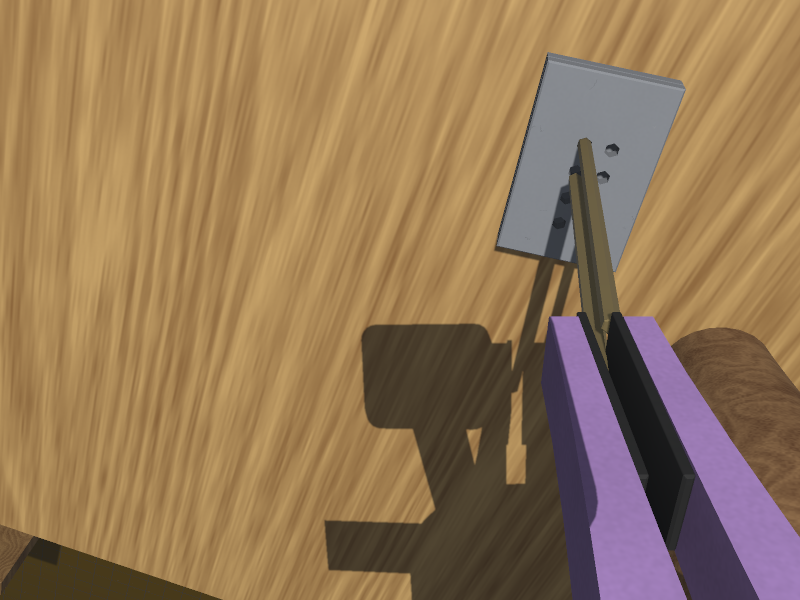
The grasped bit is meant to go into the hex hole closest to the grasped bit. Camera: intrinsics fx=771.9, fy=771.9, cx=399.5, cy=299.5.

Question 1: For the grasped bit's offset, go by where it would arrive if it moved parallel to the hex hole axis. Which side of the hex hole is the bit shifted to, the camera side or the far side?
The camera side, 2.1 mm.

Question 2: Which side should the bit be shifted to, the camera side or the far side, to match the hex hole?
The far side, 2.1 mm.

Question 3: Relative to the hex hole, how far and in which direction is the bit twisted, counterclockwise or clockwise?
It's twisted 10° counterclockwise.

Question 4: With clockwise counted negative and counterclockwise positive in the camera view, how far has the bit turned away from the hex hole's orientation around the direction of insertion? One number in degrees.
+10°
